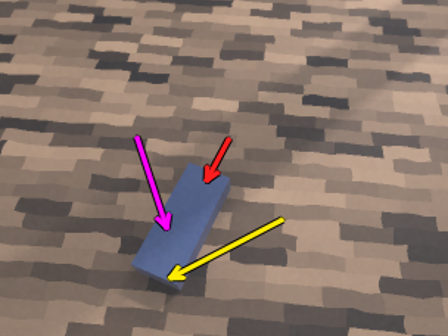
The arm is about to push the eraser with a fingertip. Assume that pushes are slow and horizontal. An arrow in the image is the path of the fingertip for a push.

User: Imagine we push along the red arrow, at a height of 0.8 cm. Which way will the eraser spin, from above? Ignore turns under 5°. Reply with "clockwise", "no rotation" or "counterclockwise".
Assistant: no rotation
